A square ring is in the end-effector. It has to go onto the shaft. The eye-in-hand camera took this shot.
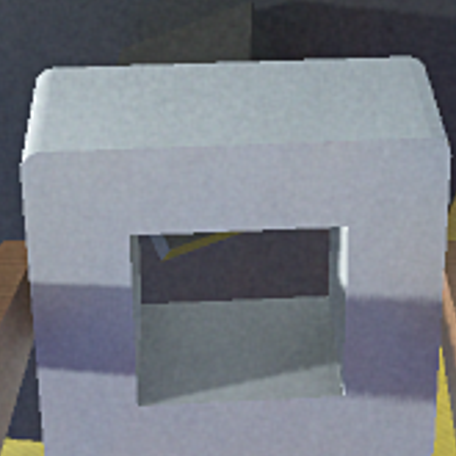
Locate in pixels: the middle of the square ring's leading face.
(234, 222)

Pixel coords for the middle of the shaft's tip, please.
(203, 177)

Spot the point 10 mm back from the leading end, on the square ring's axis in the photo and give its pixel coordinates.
(238, 286)

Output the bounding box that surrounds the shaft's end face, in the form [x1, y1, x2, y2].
[121, 102, 284, 249]

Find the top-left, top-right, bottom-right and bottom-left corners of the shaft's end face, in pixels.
(121, 144), (238, 102), (284, 208), (170, 249)

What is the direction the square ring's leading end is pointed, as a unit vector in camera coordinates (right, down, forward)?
[-0.08, -0.40, 0.92]

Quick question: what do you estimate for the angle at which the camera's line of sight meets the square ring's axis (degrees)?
36

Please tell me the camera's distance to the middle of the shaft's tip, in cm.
15.8 cm

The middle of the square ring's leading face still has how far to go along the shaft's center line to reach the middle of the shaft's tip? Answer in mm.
12.9 mm

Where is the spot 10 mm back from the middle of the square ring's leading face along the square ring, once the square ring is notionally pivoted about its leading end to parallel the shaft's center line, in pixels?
(232, 274)

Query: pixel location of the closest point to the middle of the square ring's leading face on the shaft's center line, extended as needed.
(198, 235)

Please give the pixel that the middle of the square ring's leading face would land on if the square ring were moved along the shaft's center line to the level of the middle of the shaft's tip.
(237, 165)

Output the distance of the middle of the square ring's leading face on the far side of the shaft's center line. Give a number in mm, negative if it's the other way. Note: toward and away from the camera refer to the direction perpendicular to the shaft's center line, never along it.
-1.7

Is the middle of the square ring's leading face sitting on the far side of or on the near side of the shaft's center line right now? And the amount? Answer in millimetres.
1.7 mm to the near side

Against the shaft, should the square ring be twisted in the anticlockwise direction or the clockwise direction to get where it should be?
anticlockwise

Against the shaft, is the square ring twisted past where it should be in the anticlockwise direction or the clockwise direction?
clockwise

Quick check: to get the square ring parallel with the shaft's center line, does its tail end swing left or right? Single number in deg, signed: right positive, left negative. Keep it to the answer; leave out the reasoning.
-4

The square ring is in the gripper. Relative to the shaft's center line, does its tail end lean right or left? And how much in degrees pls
4 degrees right

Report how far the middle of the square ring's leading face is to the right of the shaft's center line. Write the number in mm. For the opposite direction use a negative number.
3.6

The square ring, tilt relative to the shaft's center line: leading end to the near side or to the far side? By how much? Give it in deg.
7 degrees to the near side

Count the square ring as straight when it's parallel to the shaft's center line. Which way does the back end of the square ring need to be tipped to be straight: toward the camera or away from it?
The back end needs to be tipped toward the camera.
